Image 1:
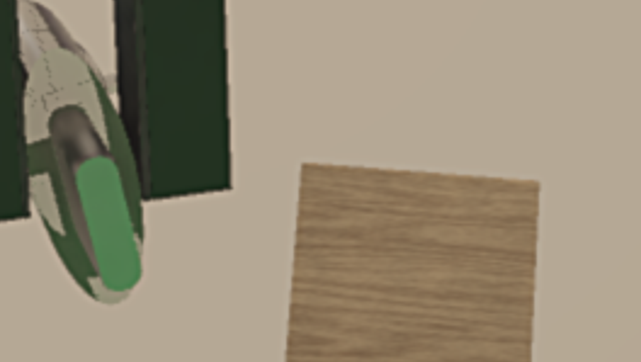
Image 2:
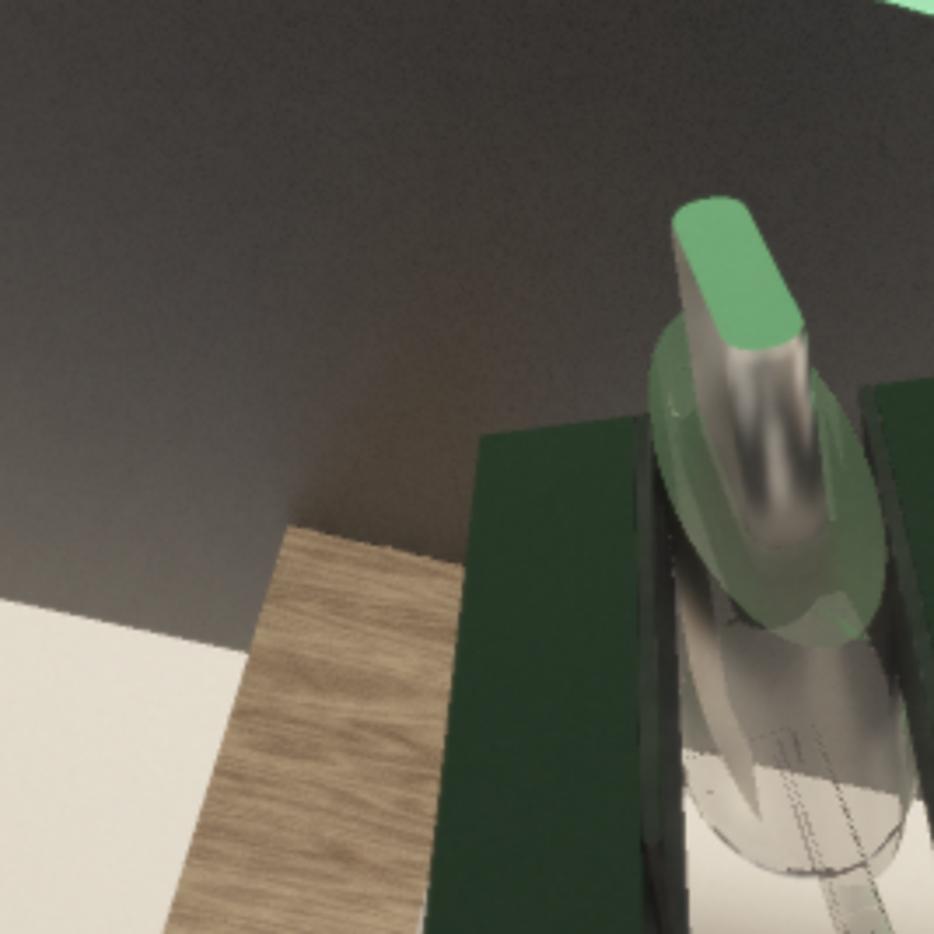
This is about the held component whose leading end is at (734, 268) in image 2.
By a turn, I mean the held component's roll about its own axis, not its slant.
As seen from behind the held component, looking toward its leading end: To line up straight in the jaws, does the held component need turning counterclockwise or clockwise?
counterclockwise
